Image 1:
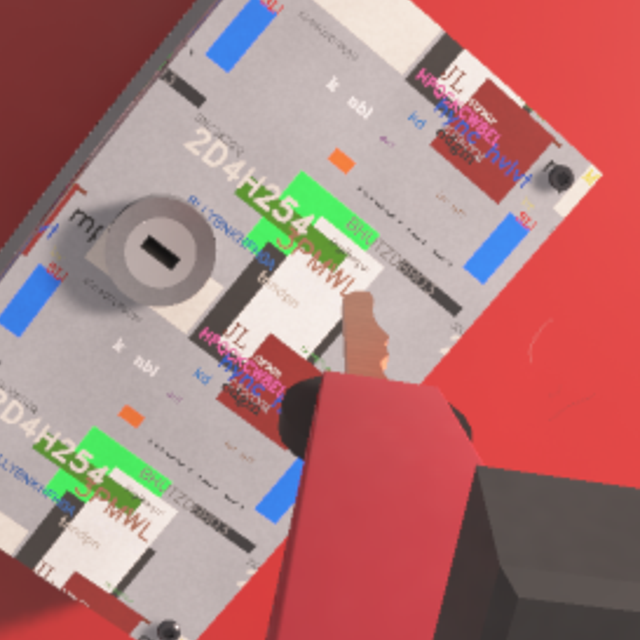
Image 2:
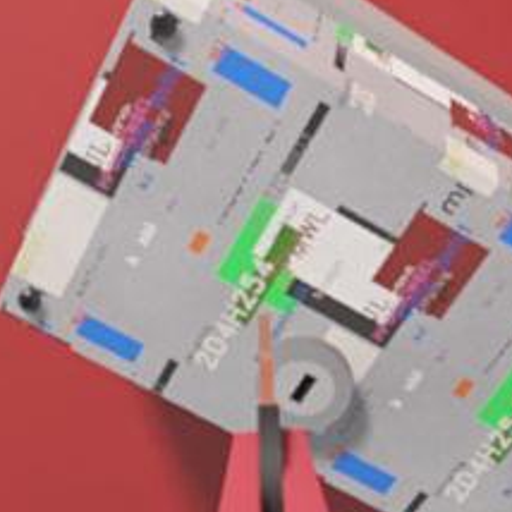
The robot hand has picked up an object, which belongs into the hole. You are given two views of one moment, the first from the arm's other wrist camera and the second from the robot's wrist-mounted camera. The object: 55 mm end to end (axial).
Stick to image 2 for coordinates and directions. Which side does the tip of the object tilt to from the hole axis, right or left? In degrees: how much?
left, 7.4°

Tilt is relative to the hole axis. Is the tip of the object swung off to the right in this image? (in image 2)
No.

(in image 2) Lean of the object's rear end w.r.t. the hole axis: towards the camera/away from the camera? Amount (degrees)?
away, 3.4°

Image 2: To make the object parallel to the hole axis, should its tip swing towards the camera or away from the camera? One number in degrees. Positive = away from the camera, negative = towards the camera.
3.4

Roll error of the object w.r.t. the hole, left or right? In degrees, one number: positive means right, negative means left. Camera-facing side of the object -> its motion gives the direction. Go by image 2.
-31.2

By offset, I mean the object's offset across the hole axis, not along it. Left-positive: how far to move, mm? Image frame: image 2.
-8.9 mm

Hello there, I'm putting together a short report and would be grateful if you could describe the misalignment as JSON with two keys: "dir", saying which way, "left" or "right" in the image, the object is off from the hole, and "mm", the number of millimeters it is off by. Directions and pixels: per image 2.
{"dir": "left", "mm": 8.9}

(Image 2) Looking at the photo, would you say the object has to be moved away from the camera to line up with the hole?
Yes

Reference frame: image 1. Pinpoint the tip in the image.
(362, 297)

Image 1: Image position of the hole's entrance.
(160, 252)

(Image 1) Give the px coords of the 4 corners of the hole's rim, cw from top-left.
(149, 234), (181, 258), (171, 271), (139, 246)

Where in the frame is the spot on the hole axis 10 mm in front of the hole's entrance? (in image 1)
(159, 265)

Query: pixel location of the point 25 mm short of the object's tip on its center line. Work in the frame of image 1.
(369, 364)

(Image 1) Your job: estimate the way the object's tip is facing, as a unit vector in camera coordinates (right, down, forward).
[-0.02, -0.46, 0.89]

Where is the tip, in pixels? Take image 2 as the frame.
(263, 319)

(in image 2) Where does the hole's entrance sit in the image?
(303, 388)

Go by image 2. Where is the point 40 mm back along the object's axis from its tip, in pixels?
(271, 472)

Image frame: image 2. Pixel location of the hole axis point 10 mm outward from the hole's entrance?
(299, 415)

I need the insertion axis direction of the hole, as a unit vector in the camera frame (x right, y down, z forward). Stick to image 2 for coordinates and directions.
[0.11, -0.59, 0.80]

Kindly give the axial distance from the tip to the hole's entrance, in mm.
30.1 mm

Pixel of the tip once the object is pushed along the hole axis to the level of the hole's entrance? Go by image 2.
(279, 242)

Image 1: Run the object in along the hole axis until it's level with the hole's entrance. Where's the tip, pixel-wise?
(338, 253)

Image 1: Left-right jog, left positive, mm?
30.1 mm

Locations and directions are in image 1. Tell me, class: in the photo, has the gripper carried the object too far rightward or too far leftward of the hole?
It has carried it too far rightward.

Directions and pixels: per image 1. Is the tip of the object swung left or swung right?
It's swung right.
